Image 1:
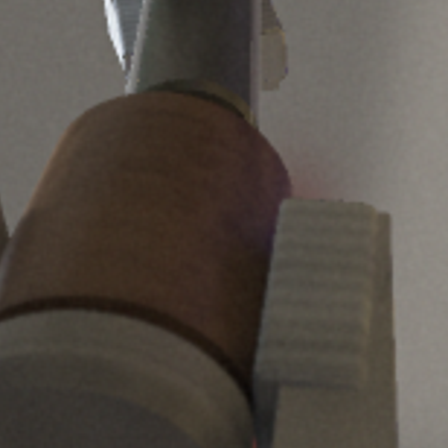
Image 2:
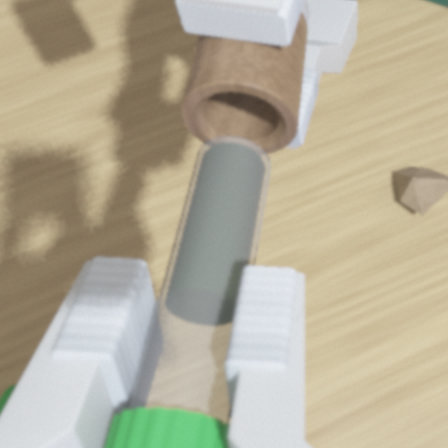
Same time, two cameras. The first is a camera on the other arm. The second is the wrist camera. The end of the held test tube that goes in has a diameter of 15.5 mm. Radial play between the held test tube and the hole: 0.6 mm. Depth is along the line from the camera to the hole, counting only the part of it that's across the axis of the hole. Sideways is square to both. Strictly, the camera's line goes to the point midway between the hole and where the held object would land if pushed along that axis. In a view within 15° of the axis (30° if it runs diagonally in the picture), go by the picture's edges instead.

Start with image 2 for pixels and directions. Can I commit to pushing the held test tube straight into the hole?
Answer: No. Tilt the held test tube's back end 2° right and 7° farther from the camera, pivoting on its leading end. Then slide it straight in.
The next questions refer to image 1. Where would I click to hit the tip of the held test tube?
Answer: (189, 141)
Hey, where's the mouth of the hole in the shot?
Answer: (172, 192)
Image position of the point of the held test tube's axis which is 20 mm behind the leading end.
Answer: (198, 49)
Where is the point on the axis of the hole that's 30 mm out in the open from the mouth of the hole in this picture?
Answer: (218, 49)
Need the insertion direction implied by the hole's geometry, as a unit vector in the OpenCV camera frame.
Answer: [-0.01, 0.56, -0.83]
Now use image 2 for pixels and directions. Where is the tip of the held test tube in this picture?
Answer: (235, 159)
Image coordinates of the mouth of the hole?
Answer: (240, 122)
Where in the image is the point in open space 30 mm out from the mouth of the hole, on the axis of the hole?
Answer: (220, 245)
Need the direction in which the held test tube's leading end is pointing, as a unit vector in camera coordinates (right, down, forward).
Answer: [0.04, -0.80, 0.60]
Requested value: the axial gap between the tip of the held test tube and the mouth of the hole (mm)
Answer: 10
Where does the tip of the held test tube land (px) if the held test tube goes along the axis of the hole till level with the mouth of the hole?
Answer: (240, 123)
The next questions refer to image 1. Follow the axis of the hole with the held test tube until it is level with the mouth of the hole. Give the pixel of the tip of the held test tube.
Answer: (173, 194)
